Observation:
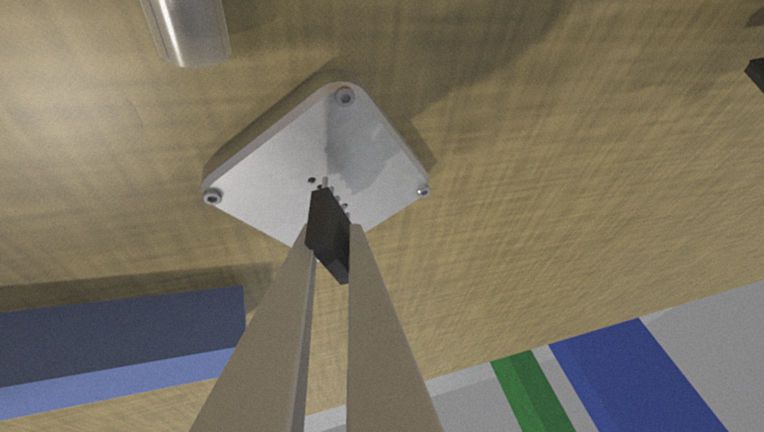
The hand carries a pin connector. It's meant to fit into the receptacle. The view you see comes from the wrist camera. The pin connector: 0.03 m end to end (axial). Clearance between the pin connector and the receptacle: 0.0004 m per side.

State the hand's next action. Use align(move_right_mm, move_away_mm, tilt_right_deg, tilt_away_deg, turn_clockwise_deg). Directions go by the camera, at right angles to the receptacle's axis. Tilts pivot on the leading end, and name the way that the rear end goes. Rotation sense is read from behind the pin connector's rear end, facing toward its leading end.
align(-2.6, 3.7, 14, 1, -14)

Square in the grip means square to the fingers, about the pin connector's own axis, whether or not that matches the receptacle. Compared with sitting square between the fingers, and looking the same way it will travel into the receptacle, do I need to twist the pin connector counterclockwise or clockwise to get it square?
clockwise

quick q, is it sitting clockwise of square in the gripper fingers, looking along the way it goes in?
no

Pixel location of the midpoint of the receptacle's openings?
(329, 194)

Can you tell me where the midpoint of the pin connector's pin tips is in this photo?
(337, 197)

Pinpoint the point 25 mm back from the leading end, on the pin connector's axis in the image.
(333, 253)

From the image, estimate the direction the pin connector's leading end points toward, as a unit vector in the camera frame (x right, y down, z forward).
[-0.04, -0.78, 0.62]

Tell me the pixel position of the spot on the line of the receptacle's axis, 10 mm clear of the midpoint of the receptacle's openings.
(334, 212)

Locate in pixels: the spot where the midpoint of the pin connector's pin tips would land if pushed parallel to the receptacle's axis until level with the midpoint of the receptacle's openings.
(334, 185)

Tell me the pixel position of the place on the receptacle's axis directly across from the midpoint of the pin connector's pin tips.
(332, 205)

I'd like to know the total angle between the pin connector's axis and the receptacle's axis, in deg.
14.4°
